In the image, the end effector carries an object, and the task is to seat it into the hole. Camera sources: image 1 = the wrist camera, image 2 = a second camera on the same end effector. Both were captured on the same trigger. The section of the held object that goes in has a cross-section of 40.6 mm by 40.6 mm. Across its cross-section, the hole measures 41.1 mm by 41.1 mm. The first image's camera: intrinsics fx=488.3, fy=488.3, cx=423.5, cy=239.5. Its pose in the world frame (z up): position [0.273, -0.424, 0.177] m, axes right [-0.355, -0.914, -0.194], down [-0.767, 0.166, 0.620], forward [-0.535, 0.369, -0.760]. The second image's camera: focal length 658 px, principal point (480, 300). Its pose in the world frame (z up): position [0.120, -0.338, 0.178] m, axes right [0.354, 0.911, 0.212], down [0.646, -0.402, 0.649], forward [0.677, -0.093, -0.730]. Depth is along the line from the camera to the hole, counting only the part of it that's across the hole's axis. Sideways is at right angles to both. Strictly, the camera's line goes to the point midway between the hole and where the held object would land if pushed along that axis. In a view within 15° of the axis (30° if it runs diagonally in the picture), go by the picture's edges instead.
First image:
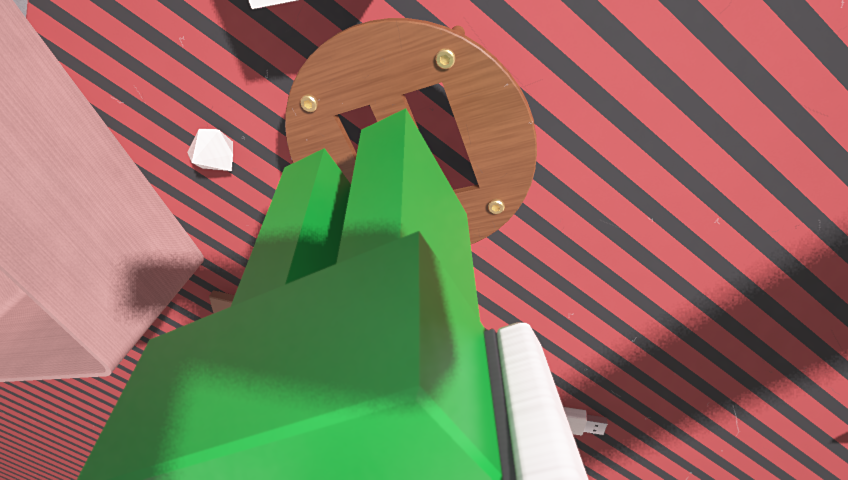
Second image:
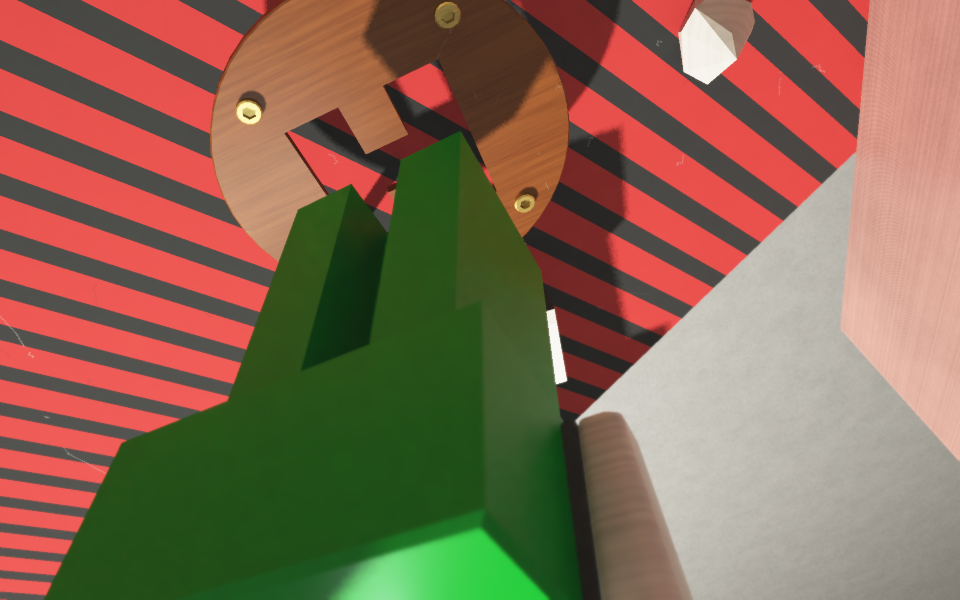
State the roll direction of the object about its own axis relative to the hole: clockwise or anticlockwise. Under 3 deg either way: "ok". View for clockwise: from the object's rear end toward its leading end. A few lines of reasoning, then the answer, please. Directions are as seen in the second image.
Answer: Across its leading end, its midline runs from (354, 269) to (499, 206)
Matched to the hole, that would run from (350, 263) to (503, 212)
So it's rolled about 6° anticlockwise
Answer: Anticlockwise

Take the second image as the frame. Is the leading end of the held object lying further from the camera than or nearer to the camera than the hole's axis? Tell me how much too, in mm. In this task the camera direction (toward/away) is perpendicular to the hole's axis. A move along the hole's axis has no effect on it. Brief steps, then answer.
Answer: The second image: leading end at (424, 239), hole at (398, 164)
The first image: leading end at (379, 189), hole at (407, 152)
Let g be the gap along the axis, d the offset away from the second image's camera, and s the offset to the right in the second image
s ≈ 1.8 mm
In the second image it looks 17.7 mm out along the axis: 0.5 g + 0.87 d - 0.01 s = 17.7
In the first image it looks 13.9 mm out along the axis: 0.53 g - 0.73 d + 0.43 s = 13.9
Solving: g = 29.5 mm, d = 3.4 mm
Answer: Further, 3.4 mm

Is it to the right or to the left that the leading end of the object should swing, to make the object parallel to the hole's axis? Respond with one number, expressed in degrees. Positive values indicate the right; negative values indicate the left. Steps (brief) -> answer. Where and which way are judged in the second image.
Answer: Leading end at (424, 239)
50 mm back along its center line: (408, 406)
If it were straight, that would be at (467, 405)
The difference has a component of 57.3 px to the left
At about 5.78 px/mm, that's 57.3 / 5.78 = 9.9 mm
Its rear end leans asin(9.9 / 50) = 11° that way, so its leading end points to the right
Answer: -11

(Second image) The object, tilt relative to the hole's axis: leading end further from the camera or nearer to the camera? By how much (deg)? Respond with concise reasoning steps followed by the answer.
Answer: If it were straight, the object would be seen about 37° from end-on
It's seen about 35° from end-on
Its rear end leans 37 - 35 = 2° nearer to the camera, so its leading end points further from the camera
Answer: Further, 2 deg
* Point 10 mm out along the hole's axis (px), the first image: (401, 166)
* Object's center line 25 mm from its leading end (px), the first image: (373, 242)
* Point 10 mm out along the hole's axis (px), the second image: (402, 184)
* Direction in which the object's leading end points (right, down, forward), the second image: [-0.01, -0.65, 0.76]
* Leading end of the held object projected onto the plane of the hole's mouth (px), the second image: (407, 173)
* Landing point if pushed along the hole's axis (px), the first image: (401, 144)

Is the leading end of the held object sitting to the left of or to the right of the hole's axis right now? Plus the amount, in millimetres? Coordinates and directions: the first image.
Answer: Left, 3.3 mm
